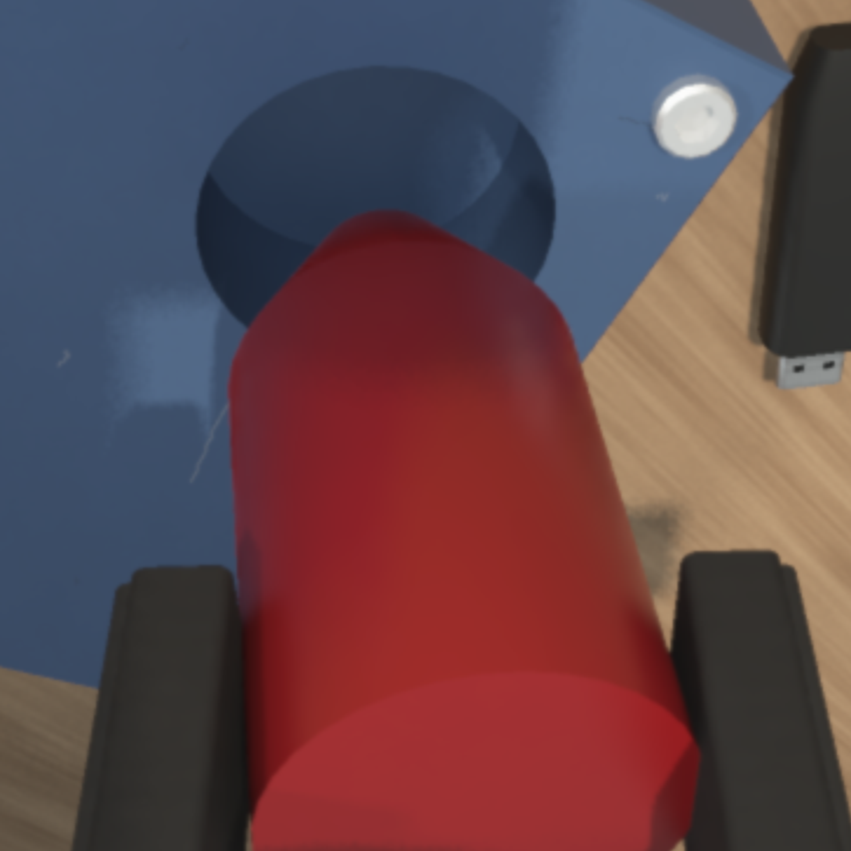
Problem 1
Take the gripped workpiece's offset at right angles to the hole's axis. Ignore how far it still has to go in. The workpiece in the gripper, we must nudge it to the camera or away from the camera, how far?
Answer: To the camera, 1 mm.
